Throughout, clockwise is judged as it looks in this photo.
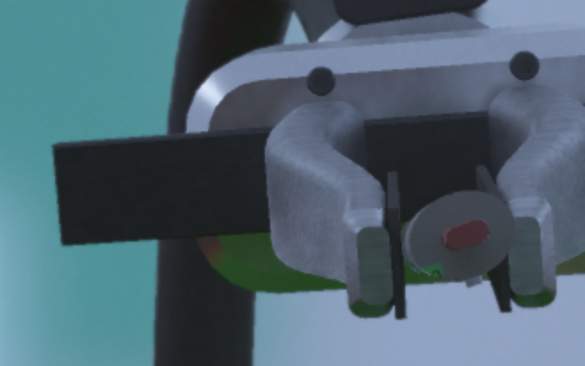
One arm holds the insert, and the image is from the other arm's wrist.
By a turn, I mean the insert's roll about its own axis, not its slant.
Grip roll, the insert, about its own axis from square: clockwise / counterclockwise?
Counterclockwise

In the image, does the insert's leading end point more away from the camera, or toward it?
Toward
